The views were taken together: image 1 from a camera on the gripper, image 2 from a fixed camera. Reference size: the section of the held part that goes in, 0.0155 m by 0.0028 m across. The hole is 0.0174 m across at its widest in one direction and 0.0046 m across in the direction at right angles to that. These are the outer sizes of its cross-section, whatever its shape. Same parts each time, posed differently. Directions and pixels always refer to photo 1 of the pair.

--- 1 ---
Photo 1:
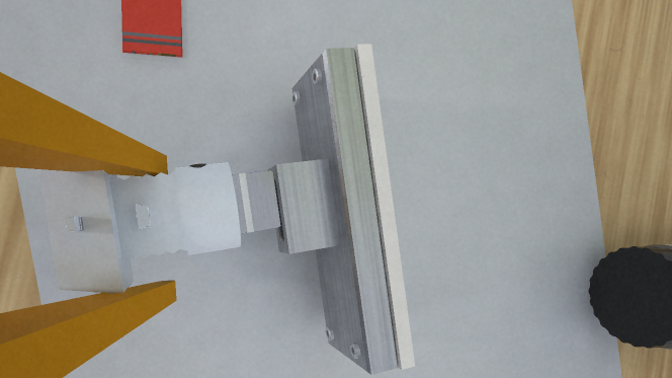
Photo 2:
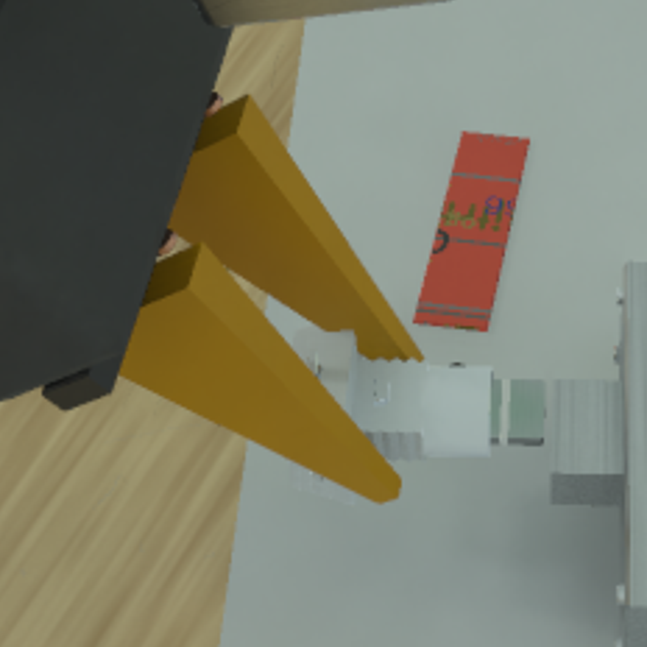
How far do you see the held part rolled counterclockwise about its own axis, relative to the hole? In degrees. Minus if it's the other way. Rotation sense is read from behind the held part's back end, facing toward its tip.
0

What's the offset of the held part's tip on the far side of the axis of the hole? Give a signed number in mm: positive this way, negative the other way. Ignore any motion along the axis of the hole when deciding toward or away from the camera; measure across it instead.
-6

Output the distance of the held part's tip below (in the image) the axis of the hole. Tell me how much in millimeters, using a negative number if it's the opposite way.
-3
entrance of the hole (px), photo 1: (277, 210)

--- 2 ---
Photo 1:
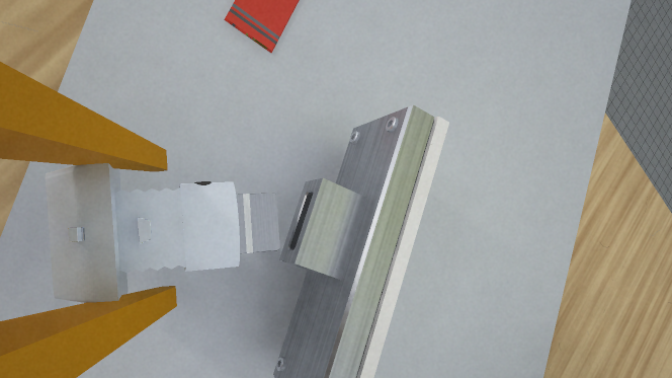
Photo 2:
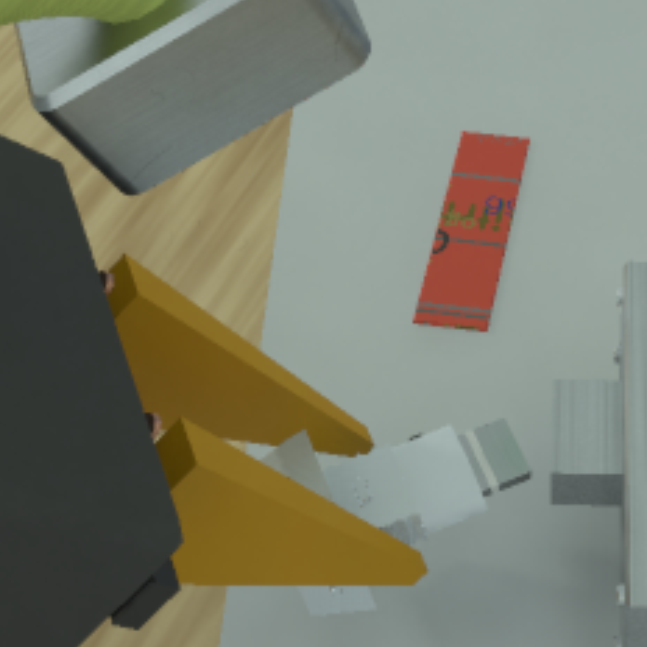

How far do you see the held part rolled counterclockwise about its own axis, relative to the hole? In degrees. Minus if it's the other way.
0

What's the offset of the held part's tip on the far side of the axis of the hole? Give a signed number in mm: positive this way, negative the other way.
-2

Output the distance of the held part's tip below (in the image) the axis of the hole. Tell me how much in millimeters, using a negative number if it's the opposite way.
+3
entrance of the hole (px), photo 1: (300, 220)

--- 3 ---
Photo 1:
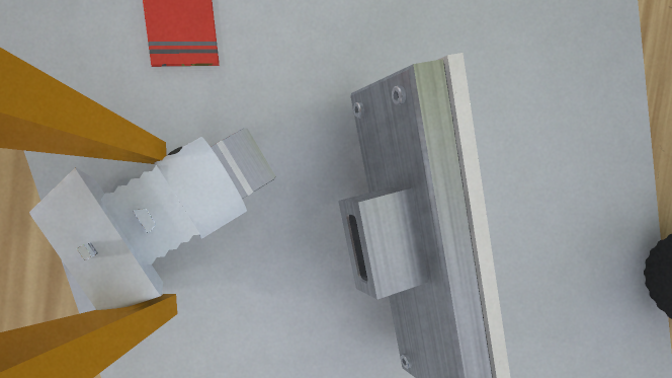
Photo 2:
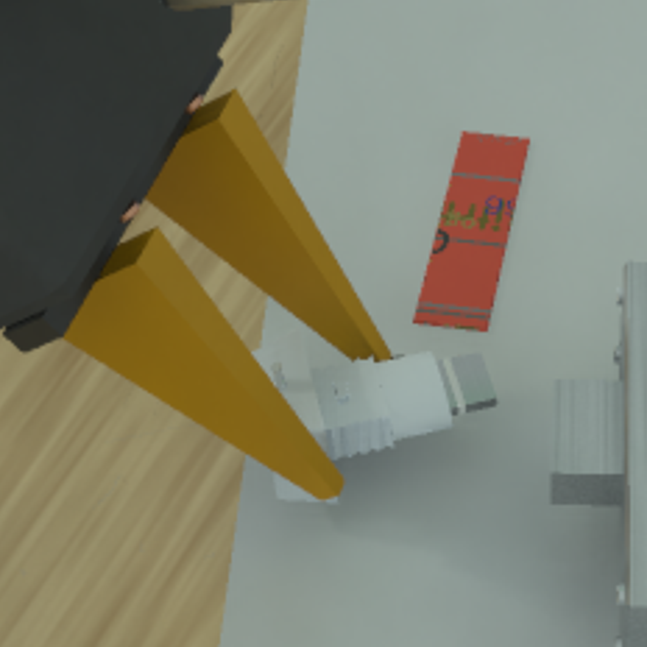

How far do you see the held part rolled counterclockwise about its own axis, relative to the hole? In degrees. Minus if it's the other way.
+5

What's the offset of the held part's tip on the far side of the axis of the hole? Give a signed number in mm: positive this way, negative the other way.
+12

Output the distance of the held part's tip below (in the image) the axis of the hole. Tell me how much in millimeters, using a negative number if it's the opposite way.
-30
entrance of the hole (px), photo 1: (357, 248)
